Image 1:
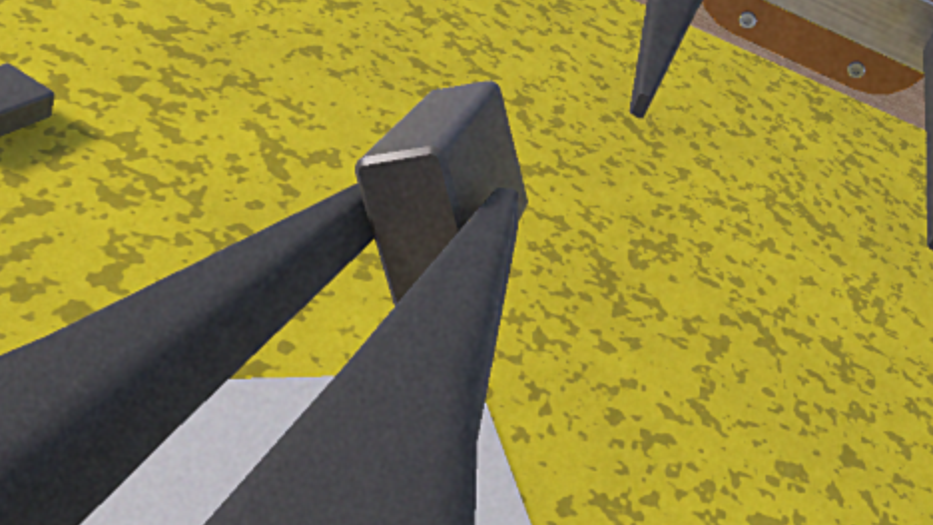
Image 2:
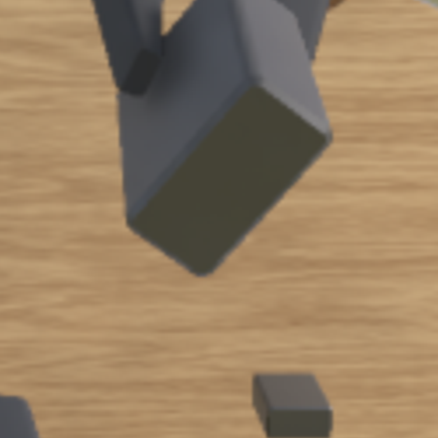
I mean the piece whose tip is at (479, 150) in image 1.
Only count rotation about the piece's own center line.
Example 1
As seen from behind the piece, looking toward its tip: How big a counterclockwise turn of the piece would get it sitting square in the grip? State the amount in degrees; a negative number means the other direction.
-14
